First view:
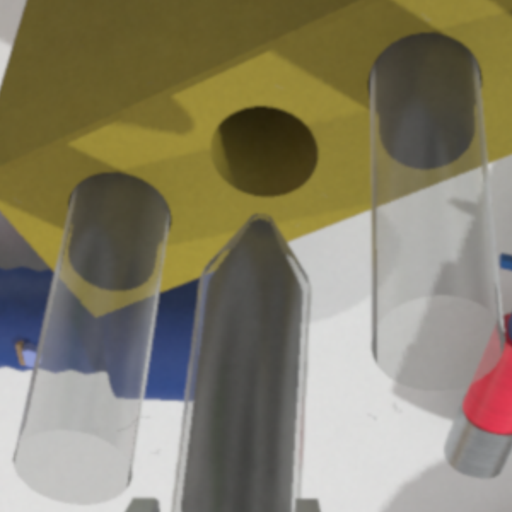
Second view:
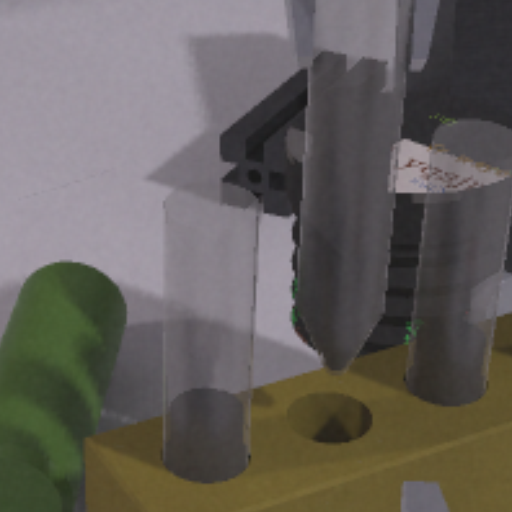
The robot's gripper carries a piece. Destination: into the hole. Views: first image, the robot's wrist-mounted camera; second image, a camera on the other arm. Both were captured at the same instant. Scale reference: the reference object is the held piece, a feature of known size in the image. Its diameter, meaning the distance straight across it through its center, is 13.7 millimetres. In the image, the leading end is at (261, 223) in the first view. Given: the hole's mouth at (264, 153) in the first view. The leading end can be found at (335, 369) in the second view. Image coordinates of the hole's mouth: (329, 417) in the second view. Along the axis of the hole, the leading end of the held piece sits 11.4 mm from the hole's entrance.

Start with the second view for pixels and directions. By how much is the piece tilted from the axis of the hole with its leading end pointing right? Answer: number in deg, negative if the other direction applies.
0
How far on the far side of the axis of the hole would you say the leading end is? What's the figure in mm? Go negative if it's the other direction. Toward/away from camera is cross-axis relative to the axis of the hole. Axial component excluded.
-2
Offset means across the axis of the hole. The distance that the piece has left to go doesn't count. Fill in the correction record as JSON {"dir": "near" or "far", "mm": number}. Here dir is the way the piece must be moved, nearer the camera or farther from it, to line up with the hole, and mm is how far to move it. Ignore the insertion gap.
{"dir": "far", "mm": 2}
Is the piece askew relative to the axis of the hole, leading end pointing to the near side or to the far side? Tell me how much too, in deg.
0°
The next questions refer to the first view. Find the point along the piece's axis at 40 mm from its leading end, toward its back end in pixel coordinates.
(240, 463)
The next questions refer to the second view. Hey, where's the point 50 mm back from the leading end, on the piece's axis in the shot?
(356, 82)
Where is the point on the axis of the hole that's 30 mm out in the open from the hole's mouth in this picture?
(342, 262)
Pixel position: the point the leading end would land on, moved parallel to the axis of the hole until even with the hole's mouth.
(330, 426)
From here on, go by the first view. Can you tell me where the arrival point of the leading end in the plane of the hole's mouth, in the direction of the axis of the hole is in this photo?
(265, 168)
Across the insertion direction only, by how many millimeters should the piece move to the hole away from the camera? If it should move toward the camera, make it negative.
-2 mm
